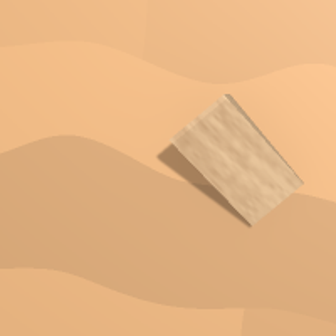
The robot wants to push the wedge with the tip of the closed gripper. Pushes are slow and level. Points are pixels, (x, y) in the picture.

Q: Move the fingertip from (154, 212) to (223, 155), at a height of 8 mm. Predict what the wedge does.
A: It slides along with almost no turn.
